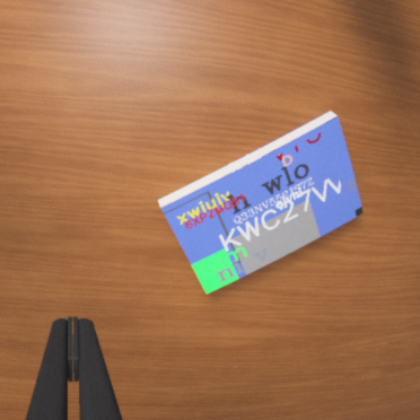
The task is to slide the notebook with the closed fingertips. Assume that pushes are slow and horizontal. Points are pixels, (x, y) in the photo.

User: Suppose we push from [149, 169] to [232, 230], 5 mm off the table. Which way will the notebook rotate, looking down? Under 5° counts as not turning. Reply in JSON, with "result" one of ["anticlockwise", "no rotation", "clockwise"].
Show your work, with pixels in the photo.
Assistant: In the photo, it goes mostly right.
The center of mass is at [268, 207].
The push's line passes below the center of mass.
Pushing right, below the center of mass, turns it counterclockwise.
Answer: {"result": "anticlockwise"}
